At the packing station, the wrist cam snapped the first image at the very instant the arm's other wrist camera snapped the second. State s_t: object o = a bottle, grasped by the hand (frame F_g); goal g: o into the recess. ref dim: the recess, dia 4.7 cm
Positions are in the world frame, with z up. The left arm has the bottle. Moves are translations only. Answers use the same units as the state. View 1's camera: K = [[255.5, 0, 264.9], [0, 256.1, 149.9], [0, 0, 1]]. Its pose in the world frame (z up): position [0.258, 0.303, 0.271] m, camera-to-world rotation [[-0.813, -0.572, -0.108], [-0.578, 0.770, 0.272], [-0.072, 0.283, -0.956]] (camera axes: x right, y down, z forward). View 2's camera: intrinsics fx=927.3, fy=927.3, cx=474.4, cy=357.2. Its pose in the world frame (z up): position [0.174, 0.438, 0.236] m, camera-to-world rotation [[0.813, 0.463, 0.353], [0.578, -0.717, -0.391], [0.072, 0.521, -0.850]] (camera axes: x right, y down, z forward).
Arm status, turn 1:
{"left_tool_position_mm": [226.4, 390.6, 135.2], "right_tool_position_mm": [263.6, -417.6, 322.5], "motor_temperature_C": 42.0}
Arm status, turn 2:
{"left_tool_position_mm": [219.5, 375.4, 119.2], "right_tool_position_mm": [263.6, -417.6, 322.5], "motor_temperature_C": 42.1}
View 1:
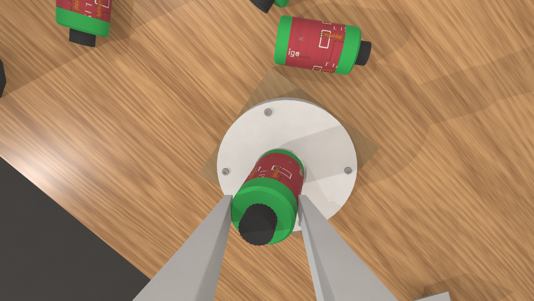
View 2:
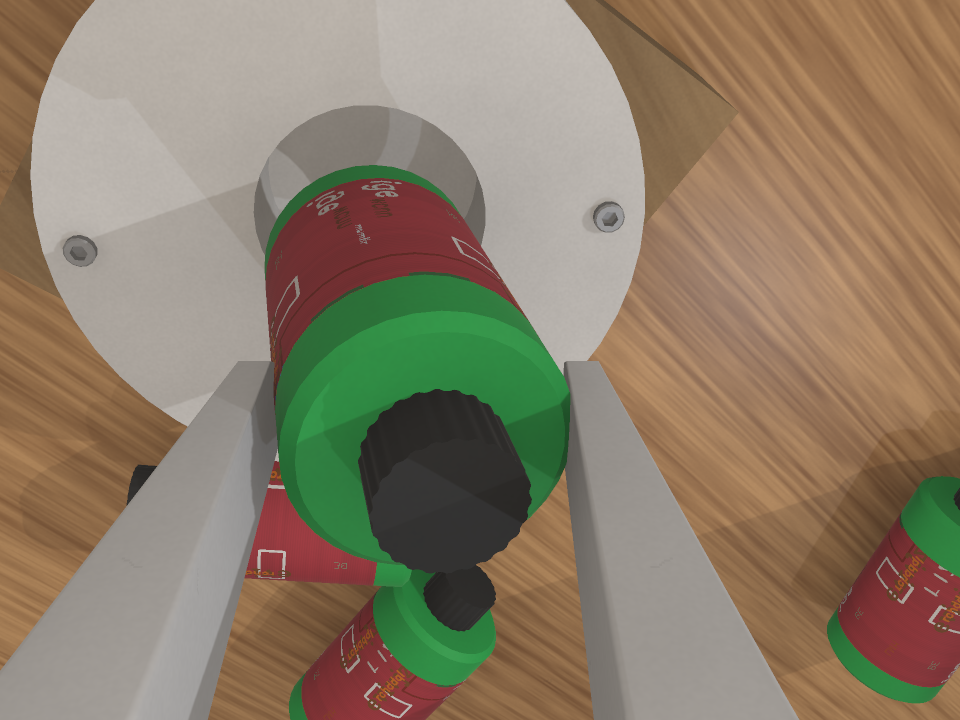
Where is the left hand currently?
[219.5, 375.4, 119.2]
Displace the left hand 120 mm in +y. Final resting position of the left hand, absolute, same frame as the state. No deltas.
[219.5, 495.4, 119.2]
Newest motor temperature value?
42.1 C
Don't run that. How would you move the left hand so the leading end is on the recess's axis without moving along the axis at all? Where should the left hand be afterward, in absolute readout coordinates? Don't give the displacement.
[216.6, 380.2, 119.2]
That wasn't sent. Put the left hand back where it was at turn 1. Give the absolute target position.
[226.4, 390.6, 135.2]
